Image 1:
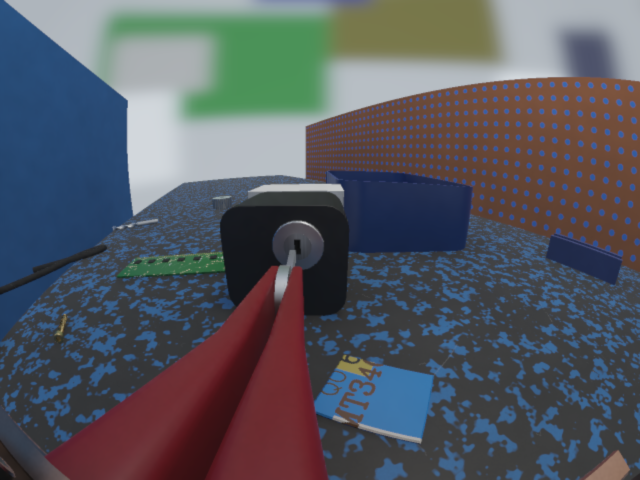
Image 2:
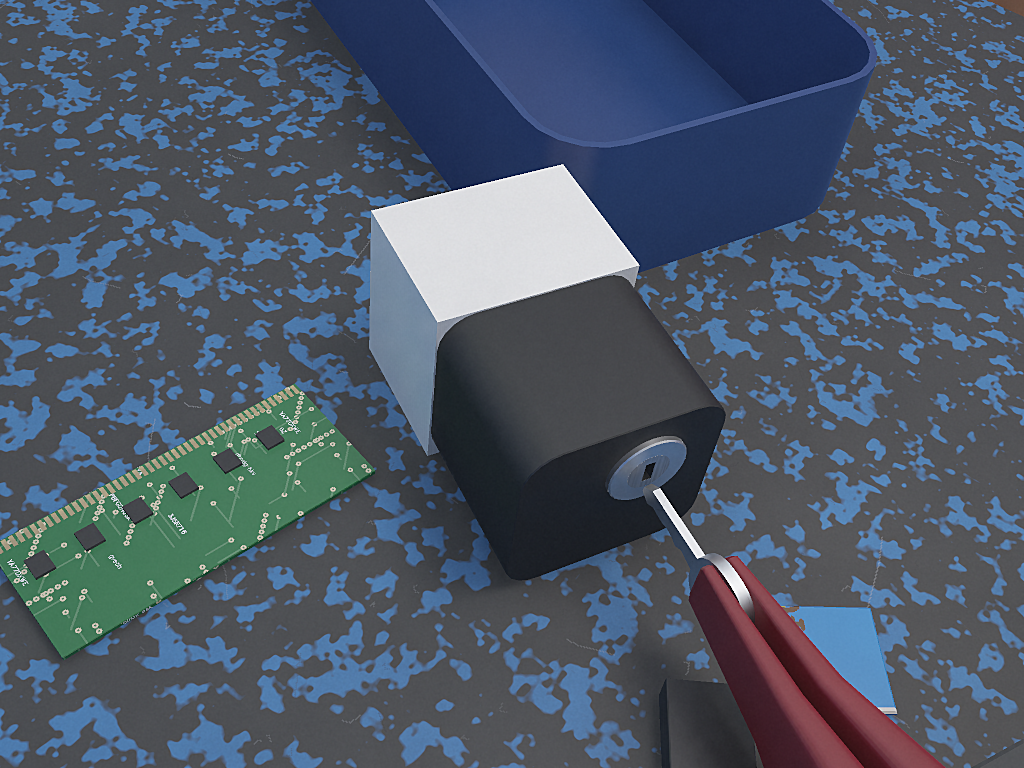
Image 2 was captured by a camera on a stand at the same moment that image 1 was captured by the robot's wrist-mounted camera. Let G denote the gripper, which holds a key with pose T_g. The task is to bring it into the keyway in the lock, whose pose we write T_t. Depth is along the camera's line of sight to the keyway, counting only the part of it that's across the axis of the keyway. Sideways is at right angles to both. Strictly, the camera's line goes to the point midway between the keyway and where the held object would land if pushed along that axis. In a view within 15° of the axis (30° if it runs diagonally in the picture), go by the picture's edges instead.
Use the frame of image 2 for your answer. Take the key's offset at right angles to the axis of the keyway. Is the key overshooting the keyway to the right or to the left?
left
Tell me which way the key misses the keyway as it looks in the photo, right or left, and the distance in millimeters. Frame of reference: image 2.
Left, 2.5 millimeters
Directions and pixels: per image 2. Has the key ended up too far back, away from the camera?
Yes
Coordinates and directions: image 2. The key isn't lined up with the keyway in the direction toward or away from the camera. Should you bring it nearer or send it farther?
Nearer
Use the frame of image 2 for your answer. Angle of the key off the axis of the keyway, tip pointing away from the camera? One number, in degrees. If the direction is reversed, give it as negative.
-5
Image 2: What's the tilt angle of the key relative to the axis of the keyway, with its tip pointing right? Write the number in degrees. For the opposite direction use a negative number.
0
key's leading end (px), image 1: (293, 254)
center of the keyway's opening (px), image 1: (297, 246)
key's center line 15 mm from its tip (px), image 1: (290, 270)
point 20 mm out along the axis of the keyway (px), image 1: (291, 264)
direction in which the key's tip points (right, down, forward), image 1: [-0.02, -0.38, 0.93]
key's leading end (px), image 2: (647, 487)
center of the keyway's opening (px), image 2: (648, 471)
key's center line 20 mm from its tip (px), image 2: (689, 550)
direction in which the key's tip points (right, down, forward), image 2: [-0.47, -0.75, 0.47]
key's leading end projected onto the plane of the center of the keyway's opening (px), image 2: (641, 478)
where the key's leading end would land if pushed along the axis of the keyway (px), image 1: (294, 251)
